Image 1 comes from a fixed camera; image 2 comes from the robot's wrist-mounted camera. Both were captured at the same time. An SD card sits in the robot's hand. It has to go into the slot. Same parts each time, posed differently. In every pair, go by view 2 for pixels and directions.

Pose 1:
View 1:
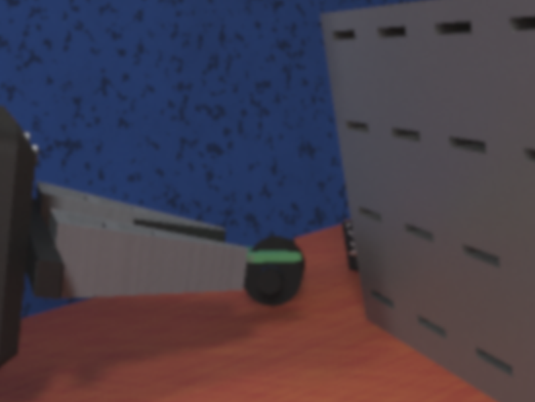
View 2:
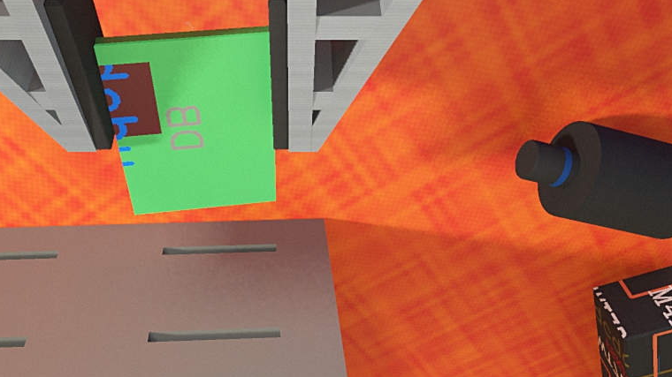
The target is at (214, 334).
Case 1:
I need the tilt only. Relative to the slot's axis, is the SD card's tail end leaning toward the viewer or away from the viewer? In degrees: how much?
toward, 8 deg
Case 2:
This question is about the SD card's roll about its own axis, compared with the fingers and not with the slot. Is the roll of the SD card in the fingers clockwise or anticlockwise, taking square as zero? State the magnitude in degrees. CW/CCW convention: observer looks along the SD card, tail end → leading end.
anticlockwise, 9 deg
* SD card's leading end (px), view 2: (205, 204)
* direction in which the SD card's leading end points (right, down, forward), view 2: [-0.01, 0.69, 0.72]
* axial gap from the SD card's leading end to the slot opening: 24.2 mm

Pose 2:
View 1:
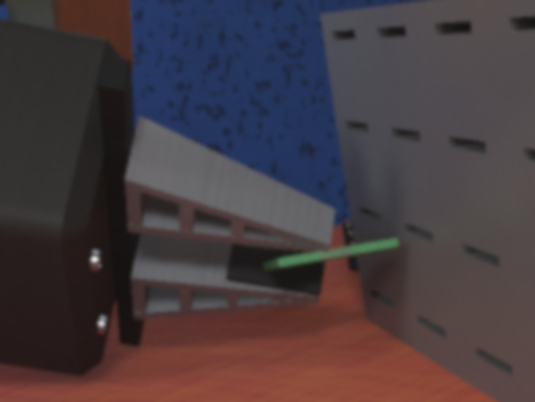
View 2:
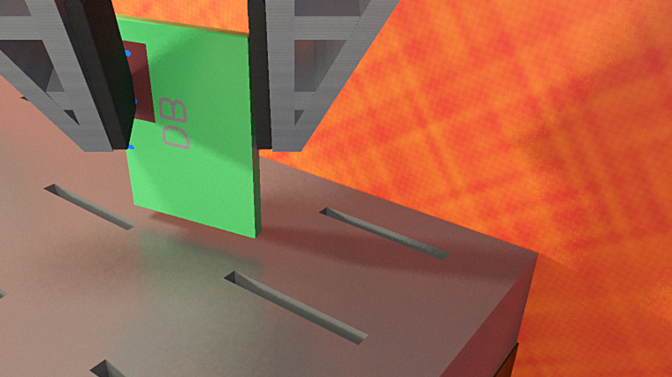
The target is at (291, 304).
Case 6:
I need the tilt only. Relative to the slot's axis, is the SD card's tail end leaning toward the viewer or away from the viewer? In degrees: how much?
0 deg
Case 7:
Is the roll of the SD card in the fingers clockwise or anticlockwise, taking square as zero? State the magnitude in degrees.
clockwise, 27 deg
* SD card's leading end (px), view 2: (195, 218)
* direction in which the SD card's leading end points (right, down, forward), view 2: [0.00, 0.84, 0.53]
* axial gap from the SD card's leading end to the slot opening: 2.8 mm

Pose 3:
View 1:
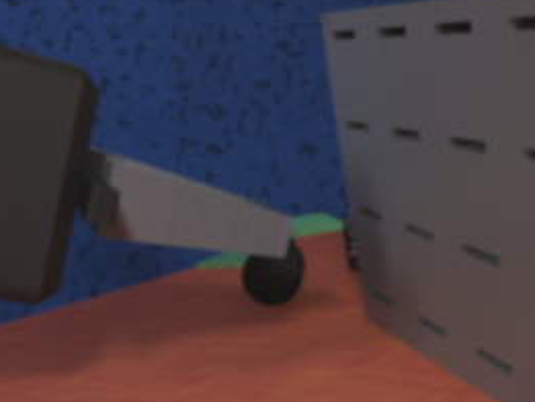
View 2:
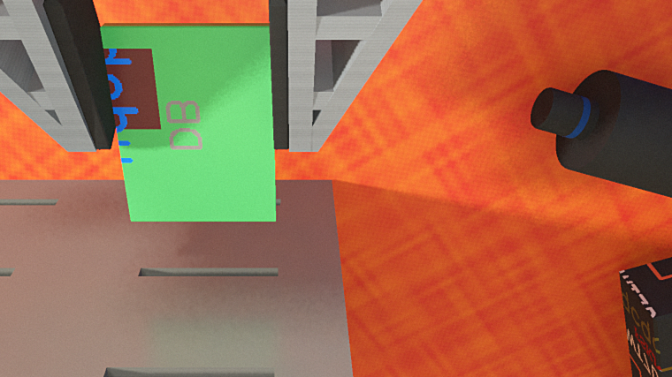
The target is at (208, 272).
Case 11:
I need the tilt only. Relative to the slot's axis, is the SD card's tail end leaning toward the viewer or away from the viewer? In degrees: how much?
0 deg
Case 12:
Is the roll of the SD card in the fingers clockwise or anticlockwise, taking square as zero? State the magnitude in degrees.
0 deg
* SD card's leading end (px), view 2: (204, 218)
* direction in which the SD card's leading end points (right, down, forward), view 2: [0.00, 0.84, 0.53]
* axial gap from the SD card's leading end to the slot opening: 11.0 mm

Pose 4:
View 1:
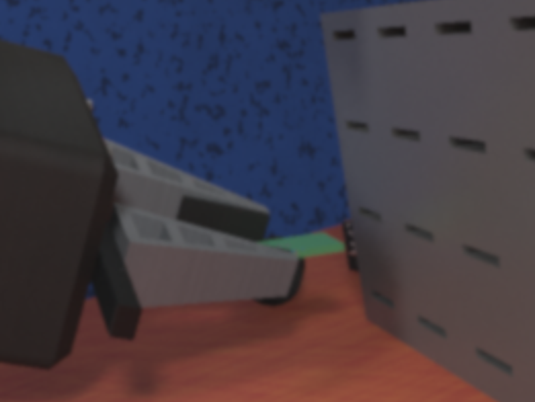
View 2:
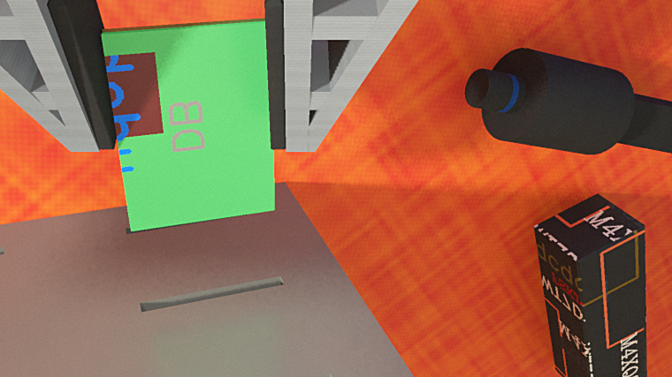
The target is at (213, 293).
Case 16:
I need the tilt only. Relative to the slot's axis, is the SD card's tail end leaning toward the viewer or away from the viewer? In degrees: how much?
toward, 1 deg
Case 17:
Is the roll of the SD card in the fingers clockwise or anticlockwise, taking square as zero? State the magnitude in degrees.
anticlockwise, 17 deg
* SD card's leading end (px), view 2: (203, 218)
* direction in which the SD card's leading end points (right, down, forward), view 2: [-0.01, 0.84, 0.55]
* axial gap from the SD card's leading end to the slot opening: 11.5 mm

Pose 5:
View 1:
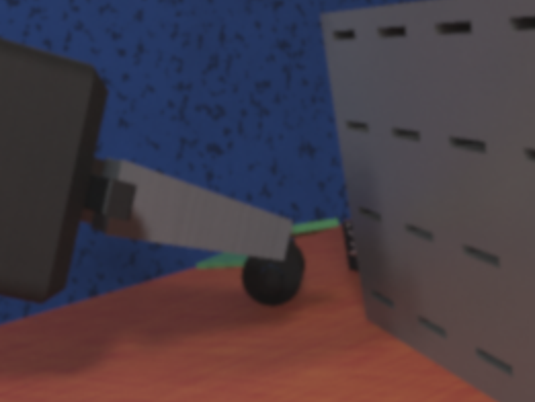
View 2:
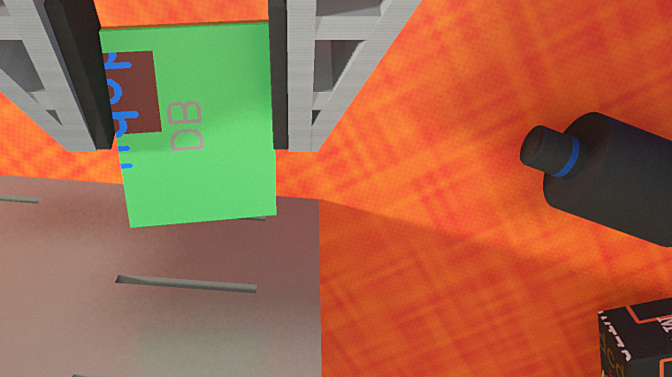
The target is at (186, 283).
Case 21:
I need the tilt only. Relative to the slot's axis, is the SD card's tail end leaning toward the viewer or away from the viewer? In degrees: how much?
0 deg
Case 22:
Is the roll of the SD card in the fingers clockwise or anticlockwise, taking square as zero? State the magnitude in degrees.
anticlockwise, 10 deg
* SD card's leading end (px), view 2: (204, 218)
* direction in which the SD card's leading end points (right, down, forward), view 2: [0.00, 0.84, 0.53]
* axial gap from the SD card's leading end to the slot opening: 12.4 mm
